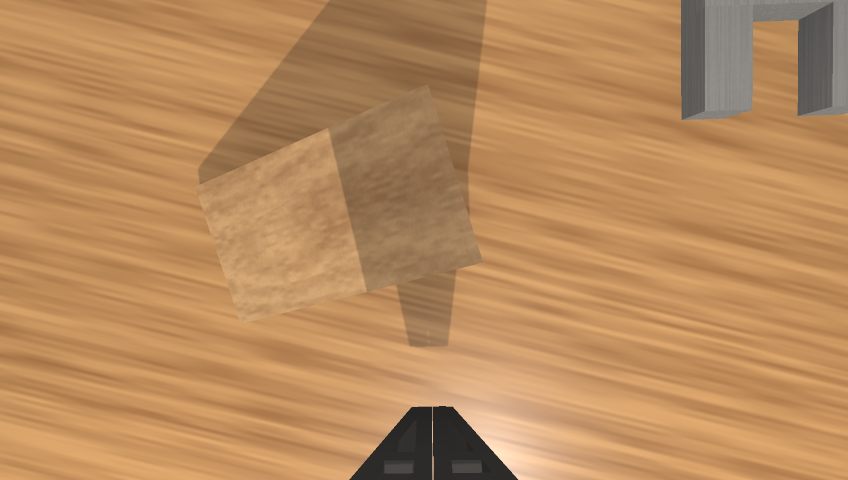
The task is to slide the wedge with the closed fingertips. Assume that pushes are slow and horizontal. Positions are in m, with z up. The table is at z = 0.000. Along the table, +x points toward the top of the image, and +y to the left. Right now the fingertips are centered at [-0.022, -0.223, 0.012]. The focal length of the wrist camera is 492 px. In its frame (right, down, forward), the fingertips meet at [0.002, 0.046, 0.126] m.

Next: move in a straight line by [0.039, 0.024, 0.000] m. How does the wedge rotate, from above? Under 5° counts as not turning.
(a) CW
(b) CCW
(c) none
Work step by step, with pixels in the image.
The push goes from [432, 420] to [337, 268].
In the image, it goes mostly up.
The center of mass is at [361, 209].
The push's line passes left of the center of mass.
Pushing up, left of the center of mass, turns it clockwise.
Answer: a
